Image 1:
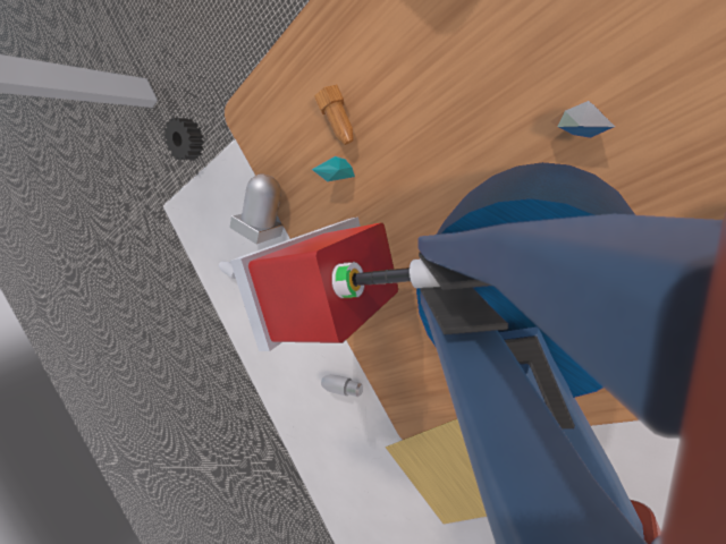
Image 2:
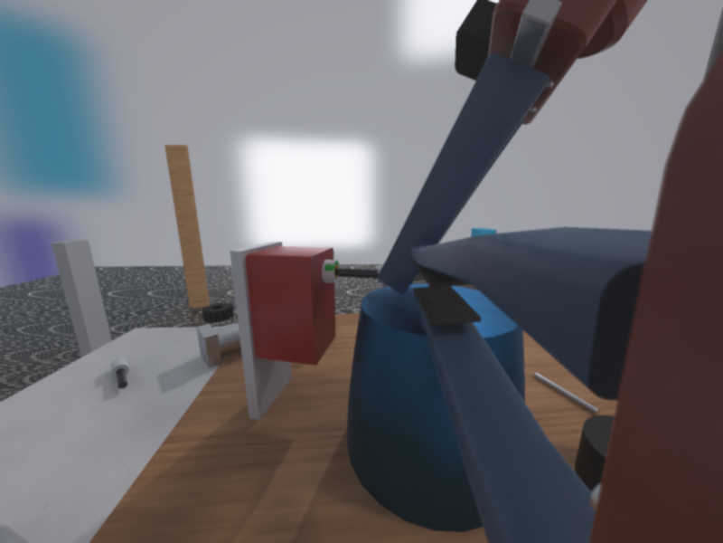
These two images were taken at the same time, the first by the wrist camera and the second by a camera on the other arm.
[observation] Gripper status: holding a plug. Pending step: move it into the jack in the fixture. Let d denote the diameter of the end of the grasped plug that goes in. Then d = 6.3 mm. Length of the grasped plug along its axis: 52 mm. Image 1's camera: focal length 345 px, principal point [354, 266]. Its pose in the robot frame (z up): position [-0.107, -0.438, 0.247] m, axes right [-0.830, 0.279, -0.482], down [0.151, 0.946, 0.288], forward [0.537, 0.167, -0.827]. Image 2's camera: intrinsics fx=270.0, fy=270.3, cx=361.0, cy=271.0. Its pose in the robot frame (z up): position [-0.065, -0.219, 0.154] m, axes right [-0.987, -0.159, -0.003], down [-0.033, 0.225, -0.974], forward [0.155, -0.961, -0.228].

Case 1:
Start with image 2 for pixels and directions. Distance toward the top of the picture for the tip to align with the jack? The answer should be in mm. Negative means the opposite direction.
0
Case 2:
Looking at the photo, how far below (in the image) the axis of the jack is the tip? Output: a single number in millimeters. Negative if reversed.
0
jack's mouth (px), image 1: [355, 279]
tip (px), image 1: [357, 279]
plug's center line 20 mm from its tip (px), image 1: [394, 275]
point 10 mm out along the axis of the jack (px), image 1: [373, 278]
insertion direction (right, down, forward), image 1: [-0.84, 0.10, 0.53]
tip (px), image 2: [337, 272]
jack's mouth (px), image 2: [336, 271]
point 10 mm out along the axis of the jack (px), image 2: [349, 272]
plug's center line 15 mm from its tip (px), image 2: [358, 273]
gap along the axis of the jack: 1 mm
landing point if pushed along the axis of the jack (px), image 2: [336, 272]
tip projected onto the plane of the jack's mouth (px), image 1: [355, 279]
